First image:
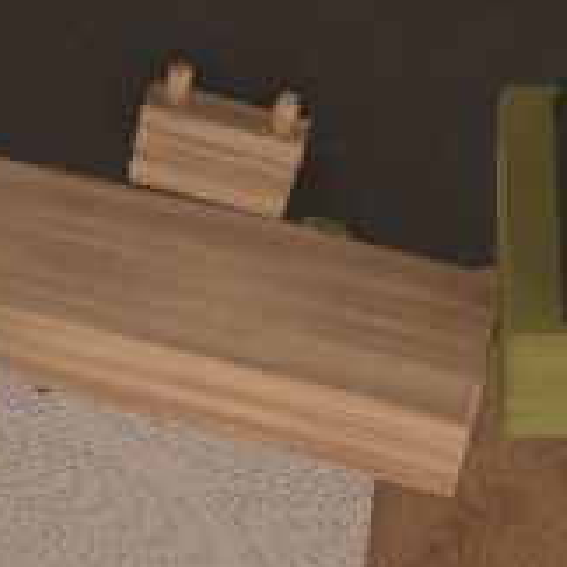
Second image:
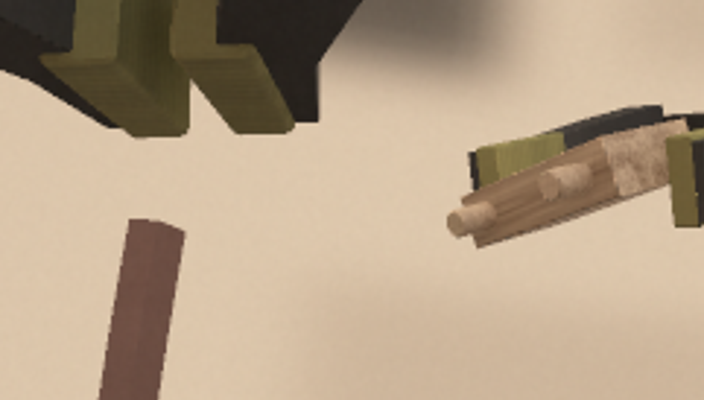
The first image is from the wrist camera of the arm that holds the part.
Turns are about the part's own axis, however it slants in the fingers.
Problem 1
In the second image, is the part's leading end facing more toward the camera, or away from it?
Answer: Toward
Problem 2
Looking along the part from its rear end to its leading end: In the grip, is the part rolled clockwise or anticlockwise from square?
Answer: Clockwise
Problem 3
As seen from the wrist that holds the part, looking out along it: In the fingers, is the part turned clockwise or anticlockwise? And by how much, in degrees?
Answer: 16 deg clockwise
